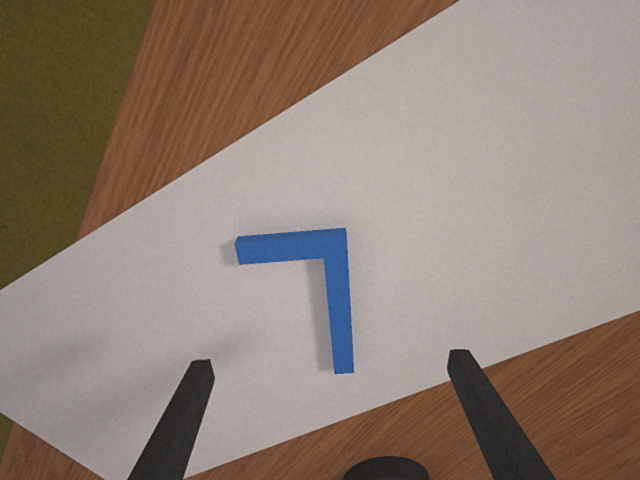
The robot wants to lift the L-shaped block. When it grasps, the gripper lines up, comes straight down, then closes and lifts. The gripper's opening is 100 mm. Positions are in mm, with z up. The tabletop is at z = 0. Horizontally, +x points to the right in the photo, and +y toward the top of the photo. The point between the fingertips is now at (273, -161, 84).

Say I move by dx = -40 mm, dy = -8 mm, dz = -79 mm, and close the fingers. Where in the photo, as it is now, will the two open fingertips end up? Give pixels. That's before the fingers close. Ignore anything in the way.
(189, 280) and (341, 274)

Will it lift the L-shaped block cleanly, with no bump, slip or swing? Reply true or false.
false

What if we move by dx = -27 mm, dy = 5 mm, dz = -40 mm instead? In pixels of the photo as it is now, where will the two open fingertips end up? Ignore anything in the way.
(182, 300) and (370, 292)

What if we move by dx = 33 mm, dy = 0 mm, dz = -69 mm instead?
(299, 278) and (460, 271)

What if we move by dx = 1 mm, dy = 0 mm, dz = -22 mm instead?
(227, 332) and (433, 324)

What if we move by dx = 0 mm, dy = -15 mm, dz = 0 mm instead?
(216, 392) and (441, 383)

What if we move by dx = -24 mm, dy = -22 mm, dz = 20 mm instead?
(144, 449) and (396, 439)

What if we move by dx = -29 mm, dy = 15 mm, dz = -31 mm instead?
(167, 296) and (370, 287)

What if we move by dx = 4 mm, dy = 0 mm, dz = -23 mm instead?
(234, 330) and (438, 321)
